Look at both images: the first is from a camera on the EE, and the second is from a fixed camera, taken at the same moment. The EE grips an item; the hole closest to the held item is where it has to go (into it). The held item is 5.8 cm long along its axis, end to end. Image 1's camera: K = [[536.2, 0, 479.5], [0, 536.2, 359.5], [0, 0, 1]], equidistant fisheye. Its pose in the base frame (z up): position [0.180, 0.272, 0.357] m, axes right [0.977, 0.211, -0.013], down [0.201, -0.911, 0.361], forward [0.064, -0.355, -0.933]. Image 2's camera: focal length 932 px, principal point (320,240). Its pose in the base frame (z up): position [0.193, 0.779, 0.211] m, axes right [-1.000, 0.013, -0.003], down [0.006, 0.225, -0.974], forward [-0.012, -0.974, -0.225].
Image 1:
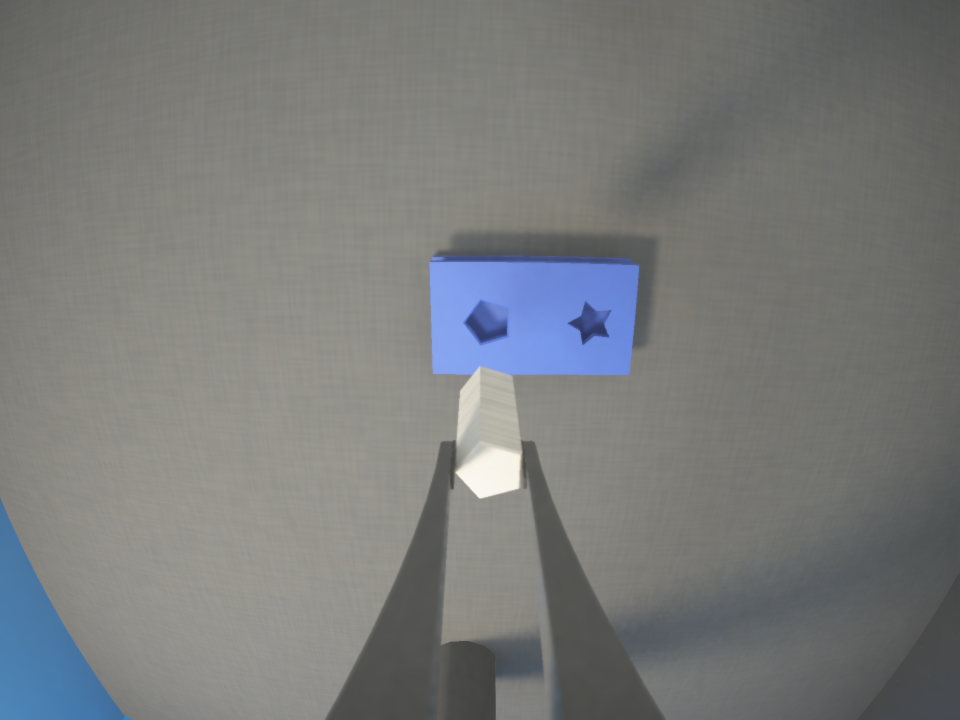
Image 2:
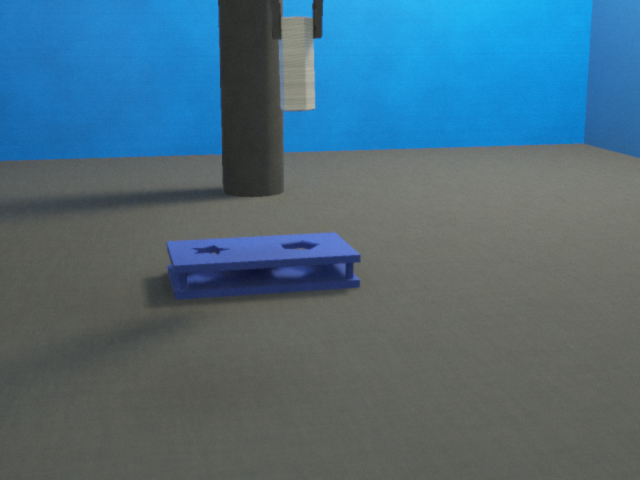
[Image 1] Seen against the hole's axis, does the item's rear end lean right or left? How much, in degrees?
1° right
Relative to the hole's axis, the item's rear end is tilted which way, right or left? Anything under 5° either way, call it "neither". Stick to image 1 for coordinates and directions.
neither
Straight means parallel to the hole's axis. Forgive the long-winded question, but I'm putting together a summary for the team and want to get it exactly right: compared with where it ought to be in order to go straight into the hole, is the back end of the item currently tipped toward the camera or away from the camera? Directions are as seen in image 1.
Away
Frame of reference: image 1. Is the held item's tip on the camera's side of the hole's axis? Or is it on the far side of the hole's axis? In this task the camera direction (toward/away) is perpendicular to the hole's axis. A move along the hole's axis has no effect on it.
Far side
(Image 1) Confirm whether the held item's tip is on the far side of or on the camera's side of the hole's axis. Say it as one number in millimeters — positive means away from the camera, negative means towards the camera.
+2
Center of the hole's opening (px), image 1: (488,322)
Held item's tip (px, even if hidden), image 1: (488,390)
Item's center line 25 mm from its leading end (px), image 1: (489,420)
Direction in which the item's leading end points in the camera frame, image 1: [0.00, -0.40, 0.92]
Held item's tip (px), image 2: (297,110)
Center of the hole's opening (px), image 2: (298,245)
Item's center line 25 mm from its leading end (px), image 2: (296,70)
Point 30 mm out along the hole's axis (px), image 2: (298,200)
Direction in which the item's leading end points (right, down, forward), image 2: [0.02, 0.98, 0.19]
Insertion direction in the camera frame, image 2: [0.00, 0.97, 0.23]
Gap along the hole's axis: 87 mm
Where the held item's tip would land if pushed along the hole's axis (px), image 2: (298,244)
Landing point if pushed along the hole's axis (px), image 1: (488,325)
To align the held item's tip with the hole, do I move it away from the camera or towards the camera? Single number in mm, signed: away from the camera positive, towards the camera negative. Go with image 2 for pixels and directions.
-2
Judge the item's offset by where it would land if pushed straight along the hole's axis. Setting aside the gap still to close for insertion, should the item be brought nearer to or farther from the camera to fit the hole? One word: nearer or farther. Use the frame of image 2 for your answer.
nearer
